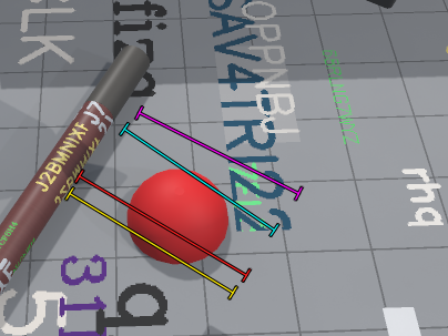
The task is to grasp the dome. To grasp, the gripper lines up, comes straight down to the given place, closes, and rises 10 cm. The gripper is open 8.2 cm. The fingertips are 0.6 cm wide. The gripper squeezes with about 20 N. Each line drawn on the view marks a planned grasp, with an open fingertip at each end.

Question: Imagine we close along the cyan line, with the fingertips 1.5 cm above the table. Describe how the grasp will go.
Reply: It slips out of the fingers as they lift.
